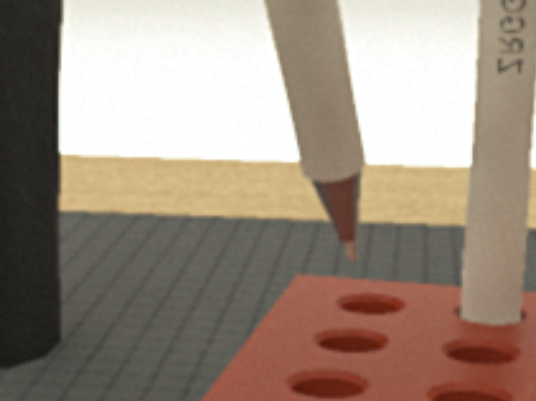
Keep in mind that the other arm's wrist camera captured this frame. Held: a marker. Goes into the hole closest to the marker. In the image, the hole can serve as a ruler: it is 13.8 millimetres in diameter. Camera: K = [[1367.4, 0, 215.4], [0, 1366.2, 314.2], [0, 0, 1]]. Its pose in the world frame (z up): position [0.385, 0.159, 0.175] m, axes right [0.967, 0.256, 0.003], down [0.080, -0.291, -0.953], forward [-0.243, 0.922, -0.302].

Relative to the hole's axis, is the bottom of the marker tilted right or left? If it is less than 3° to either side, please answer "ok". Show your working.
Bottom at (353, 259)
50 mm back along its center line: (310, 46)
If it were straight, that would be at (361, 13)
The difference has a component of 48.5 px left
At about 5.27 px/mm, that's 48.5 / 5.27 = 9.2 mm
Its upper end leans asin(9.2 / 50) = 11° that way, so its bottom points right
Answer: Right
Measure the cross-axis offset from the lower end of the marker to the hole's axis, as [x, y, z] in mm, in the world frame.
[0.2, -0.2, 0.0]
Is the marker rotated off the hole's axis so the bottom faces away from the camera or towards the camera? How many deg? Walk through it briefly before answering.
If it were straight, the marker would be seen about 75° from end-on
It's seen about 54° from end-on
Its upper end leans 75 - 54 = 21° towards the camera, so its bottom points away from the camera
Answer: 21° away
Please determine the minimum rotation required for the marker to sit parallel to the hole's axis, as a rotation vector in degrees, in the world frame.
[-23, 7, 0]
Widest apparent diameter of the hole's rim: 65 px
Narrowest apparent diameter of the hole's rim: 21 px
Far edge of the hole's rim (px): (351, 330)
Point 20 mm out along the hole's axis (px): (354, 248)
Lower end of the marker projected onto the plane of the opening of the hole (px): (350, 339)
